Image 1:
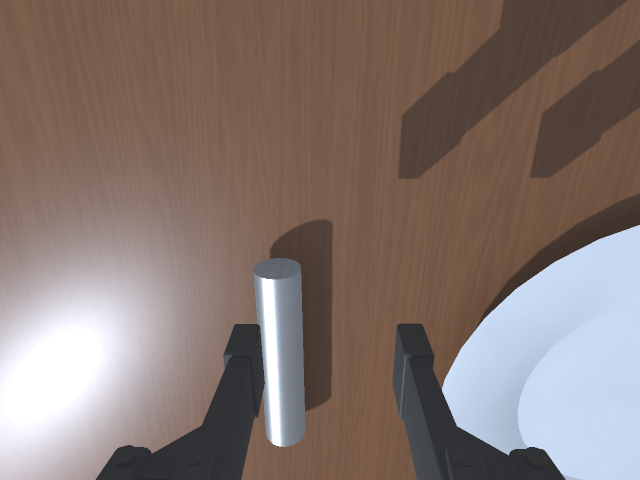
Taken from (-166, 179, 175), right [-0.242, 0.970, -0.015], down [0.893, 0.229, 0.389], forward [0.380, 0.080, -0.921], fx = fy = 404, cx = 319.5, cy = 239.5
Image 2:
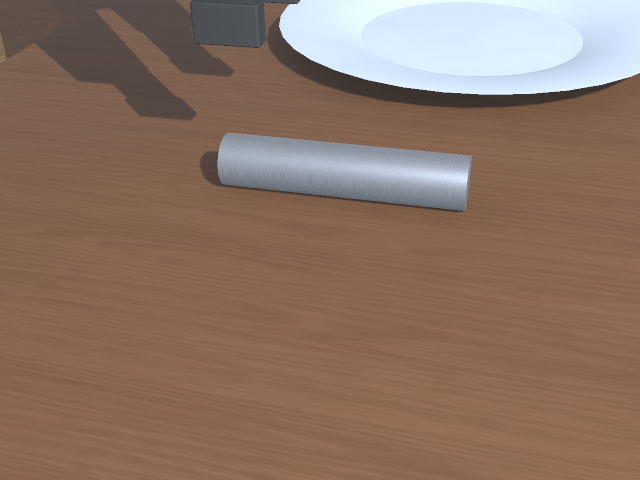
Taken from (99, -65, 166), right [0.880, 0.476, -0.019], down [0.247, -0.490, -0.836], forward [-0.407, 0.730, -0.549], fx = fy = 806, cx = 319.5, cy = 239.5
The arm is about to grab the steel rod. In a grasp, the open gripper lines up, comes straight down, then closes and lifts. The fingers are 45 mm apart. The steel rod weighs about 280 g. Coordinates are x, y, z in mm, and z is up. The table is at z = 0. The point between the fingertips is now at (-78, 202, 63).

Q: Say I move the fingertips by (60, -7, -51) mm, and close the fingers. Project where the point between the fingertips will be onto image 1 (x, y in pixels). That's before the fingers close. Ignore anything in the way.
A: (284, 379)

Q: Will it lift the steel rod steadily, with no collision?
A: Yes.
